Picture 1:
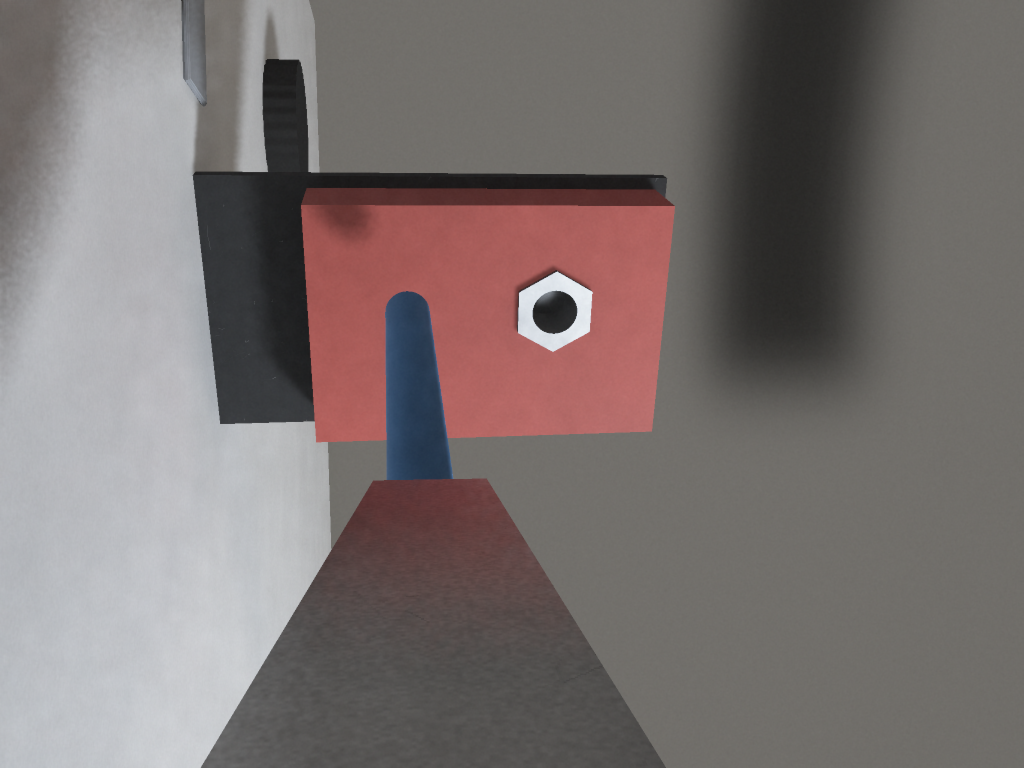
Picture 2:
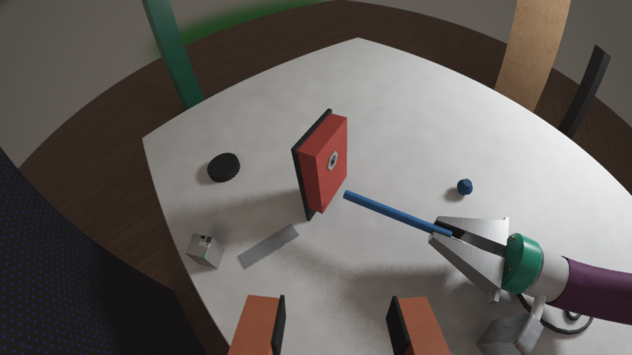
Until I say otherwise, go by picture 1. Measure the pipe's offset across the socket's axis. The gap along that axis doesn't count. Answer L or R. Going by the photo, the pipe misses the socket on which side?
L
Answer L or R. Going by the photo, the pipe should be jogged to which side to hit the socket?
R
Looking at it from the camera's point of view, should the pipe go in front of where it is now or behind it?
behind
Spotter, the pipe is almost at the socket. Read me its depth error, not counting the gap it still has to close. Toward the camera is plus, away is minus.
+16 mm
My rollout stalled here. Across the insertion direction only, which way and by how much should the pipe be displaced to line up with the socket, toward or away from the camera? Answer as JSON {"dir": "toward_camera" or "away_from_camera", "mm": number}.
{"dir": "away_from_camera", "mm": 16}
